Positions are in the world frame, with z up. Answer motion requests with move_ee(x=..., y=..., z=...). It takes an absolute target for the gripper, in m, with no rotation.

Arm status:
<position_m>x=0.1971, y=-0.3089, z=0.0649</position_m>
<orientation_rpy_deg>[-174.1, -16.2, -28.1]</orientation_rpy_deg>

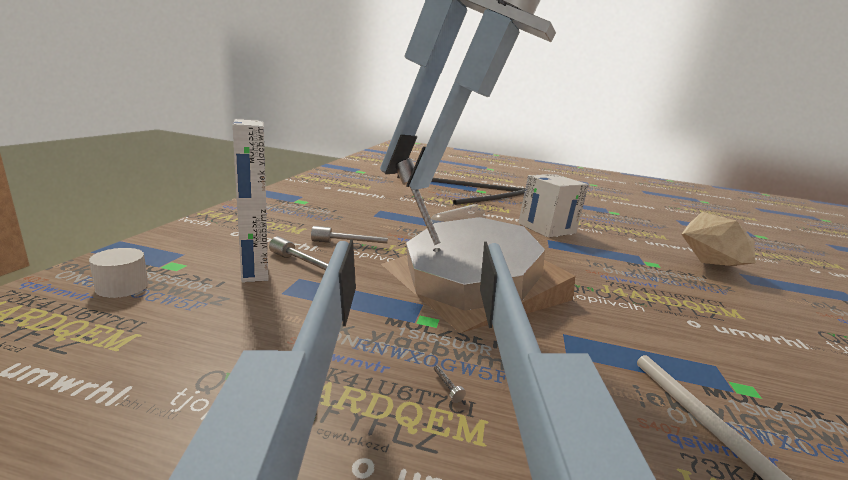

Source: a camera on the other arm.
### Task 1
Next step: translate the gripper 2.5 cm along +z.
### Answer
move_ee(x=0.1971, y=-0.3089, z=0.0899)
